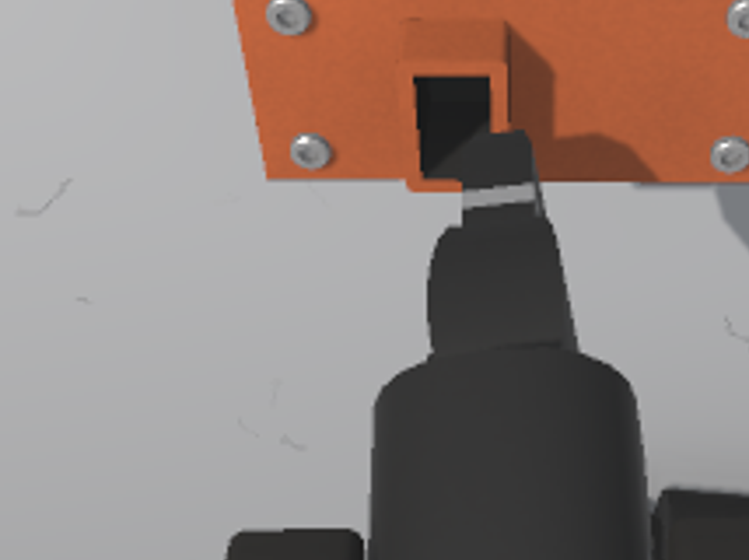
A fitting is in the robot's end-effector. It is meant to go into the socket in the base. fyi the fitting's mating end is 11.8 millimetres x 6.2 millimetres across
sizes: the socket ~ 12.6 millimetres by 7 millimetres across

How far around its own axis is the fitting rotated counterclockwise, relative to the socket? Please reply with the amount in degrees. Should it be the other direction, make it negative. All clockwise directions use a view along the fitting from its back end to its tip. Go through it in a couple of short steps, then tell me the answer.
Across its tip, its midline runs from [482, 166] to [530, 161]
Matched to the socket, that would run from [481, 164] to [530, 163]
So it's rolled about 8° counterclockwise
Final answer: 8

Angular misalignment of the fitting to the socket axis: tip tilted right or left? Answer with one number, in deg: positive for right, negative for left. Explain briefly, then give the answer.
Tip at [506, 164]
30 mm back along its center line: [513, 441]
If it were straight, that would be at [494, 413]
The difference has a component of 22.6 px right
At about 12.52 px/mm, that's 22.6 / 12.52 = 1.8 mm
Its back end leans asin(1.8 / 30) = 3° that way, so its tip points left
Final answer: -3

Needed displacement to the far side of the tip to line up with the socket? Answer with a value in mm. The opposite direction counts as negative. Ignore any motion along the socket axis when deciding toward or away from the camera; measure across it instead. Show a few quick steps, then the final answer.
Tip at [506, 164], socket at [454, 130]
Gap along the axis ≈ 3.4 mm
Pushed straight in, it lands at [507, 140]
Its miss has a component of 6.7 px to the far side
Scale that way ≈ 8.33 px/mm
Offset = 6.7 / 8.33 = 0.8 mm
Final answer: -0.8

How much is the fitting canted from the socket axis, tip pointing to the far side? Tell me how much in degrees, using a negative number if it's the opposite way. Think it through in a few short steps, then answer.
Tip at [506, 164]
30 mm back along its center line: [513, 441]
If it were straight, that would be at [494, 413]
The difference has a component of 29.6 px to the far side
At about 7.88 px/mm, that's 29.6 / 7.88 = 3.8 mm
Its back end leans asin(3.8 / 30) = 7° that way, so its tip points to the near side
Final answer: -7
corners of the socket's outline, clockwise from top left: [412, 74], [490, 75], [493, 181], [421, 180]
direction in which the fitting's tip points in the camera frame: [-0.02, -0.83, 0.55]
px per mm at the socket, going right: 10.7
